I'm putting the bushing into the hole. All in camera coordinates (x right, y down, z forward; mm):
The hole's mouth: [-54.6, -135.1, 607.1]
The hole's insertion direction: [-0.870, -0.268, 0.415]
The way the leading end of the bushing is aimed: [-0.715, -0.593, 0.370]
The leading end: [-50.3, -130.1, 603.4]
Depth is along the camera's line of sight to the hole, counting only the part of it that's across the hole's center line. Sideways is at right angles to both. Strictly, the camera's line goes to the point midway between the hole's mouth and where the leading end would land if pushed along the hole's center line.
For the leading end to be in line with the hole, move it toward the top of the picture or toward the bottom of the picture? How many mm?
up, 3.2 mm

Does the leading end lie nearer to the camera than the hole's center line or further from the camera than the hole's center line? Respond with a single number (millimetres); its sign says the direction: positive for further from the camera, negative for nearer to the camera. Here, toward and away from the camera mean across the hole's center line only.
-1.8

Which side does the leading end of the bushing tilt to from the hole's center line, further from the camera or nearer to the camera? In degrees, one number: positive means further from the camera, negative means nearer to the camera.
+3.4

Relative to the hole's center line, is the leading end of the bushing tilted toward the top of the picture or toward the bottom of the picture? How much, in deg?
up, 20.6 degrees
